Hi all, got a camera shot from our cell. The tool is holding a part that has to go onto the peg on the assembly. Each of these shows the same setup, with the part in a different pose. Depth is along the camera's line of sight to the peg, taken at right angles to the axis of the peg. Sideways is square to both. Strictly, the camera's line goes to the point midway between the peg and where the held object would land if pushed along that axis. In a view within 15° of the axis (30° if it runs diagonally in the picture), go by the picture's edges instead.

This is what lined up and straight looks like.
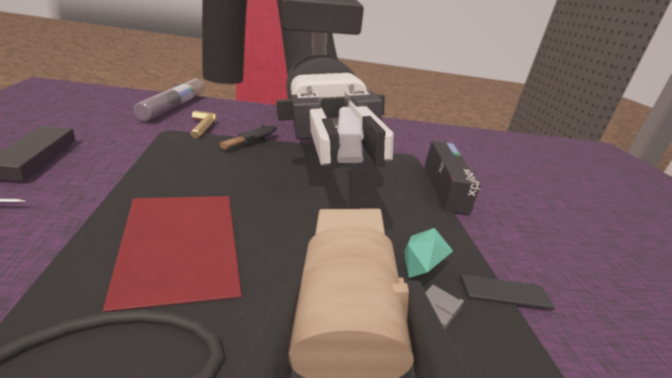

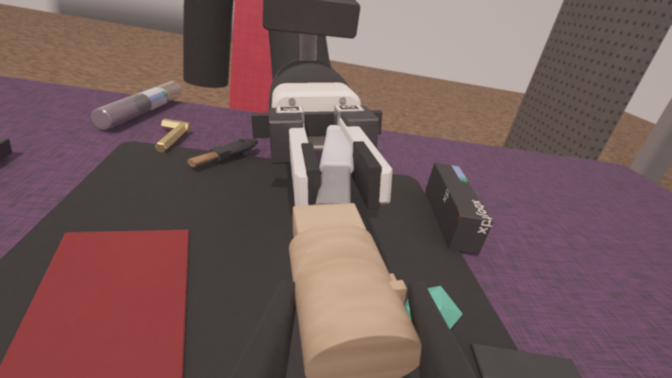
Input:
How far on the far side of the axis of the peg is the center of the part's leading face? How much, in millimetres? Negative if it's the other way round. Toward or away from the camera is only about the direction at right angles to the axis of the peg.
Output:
-1
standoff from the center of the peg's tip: 11 mm

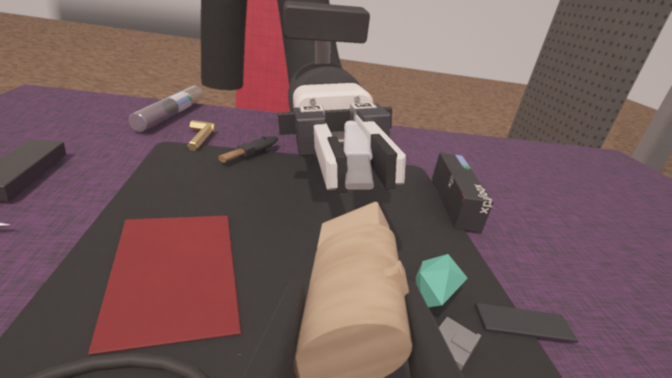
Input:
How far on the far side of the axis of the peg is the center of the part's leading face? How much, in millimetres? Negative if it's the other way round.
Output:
-5
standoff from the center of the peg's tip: 45 mm

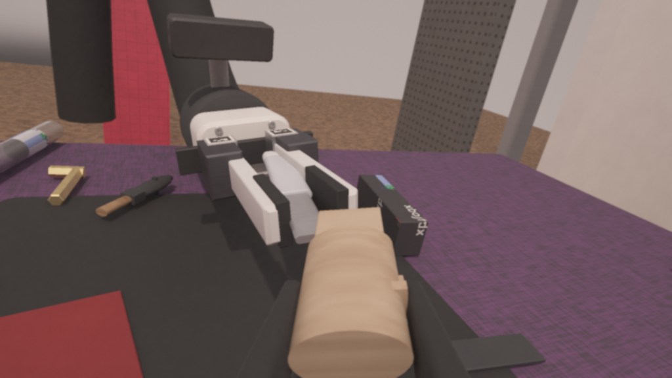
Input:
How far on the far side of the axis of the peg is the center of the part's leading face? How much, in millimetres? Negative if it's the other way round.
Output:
-1
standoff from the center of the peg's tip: 5 mm

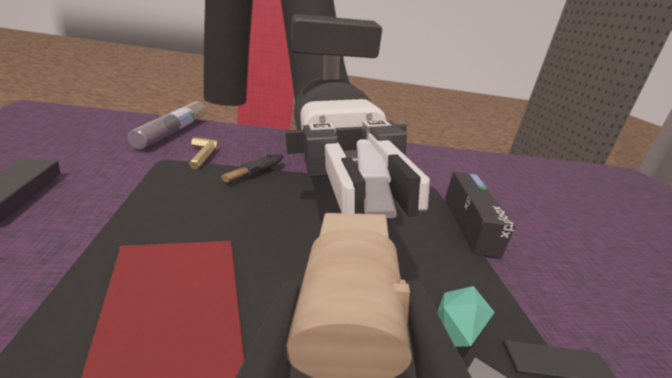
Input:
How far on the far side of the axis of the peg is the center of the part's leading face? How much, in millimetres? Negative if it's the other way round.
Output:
-7
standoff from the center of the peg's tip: 24 mm

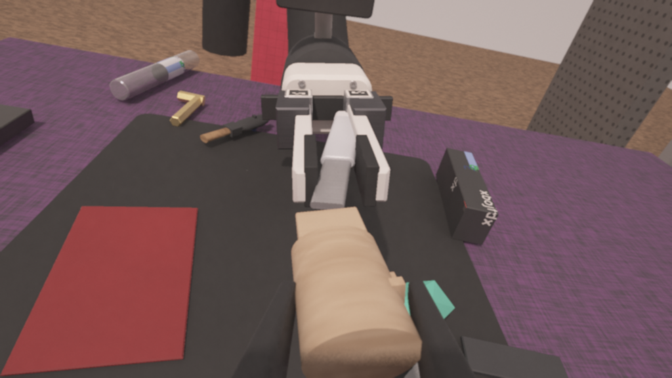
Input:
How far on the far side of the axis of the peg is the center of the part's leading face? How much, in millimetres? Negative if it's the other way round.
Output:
-1
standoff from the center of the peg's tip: 14 mm

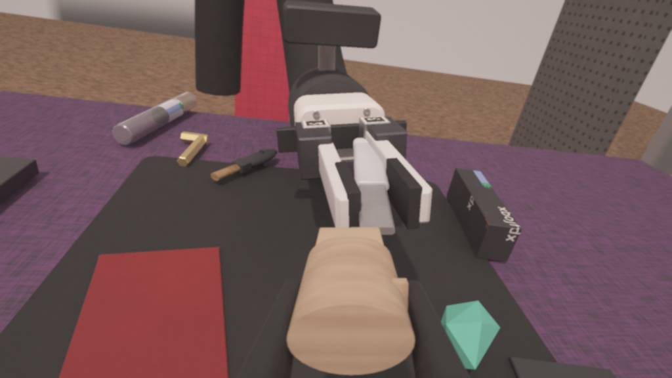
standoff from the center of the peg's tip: 7 mm

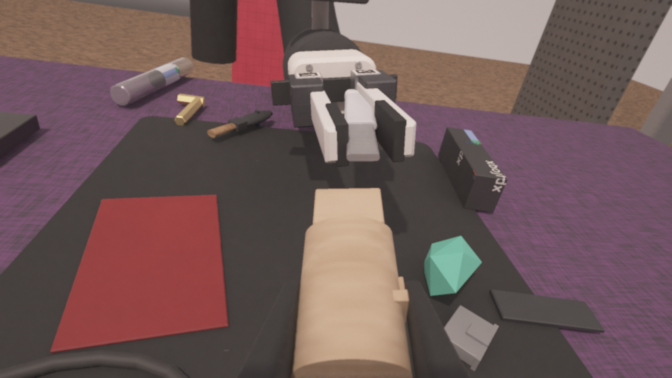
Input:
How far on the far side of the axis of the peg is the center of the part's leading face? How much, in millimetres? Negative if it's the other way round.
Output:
4
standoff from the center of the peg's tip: 28 mm
